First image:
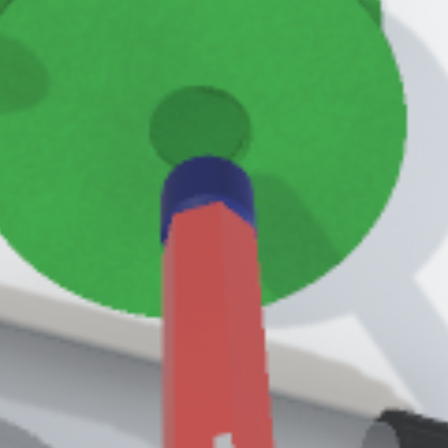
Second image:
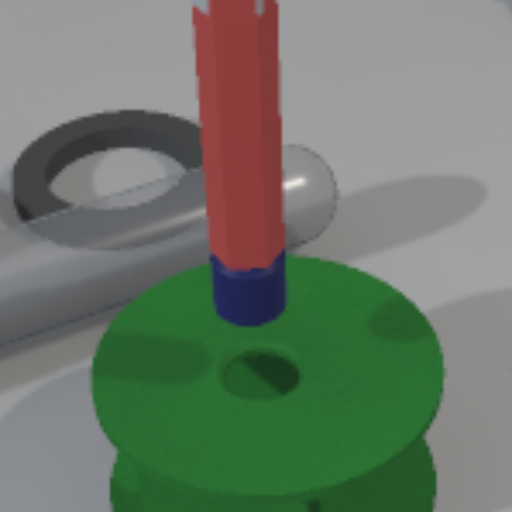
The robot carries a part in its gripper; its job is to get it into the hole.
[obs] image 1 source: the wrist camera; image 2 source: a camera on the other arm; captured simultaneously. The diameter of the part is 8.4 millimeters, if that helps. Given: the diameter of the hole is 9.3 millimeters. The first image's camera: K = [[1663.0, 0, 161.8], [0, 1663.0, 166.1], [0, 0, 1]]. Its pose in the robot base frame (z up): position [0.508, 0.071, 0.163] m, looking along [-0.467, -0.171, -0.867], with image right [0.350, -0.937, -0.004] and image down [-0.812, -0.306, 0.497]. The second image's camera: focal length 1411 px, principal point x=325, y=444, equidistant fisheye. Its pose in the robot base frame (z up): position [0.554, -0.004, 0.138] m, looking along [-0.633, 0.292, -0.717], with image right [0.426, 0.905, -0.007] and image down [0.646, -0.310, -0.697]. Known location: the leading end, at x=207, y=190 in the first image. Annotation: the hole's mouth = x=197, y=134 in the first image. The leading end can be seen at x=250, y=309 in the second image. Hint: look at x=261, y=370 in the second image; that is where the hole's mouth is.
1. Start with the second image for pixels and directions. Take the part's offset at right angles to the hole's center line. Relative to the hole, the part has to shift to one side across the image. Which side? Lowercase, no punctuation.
right
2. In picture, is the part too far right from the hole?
No
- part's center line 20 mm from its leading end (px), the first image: x=212, y=315
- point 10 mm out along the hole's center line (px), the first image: x=198, y=186
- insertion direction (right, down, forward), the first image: [0.00, -0.50, 0.87]
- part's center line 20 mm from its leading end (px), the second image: x=242, y=166
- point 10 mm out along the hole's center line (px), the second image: x=258, y=306
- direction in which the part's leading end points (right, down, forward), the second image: [0.01, 0.70, 0.72]
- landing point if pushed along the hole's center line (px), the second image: x=254, y=371
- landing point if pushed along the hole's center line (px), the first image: x=205, y=138
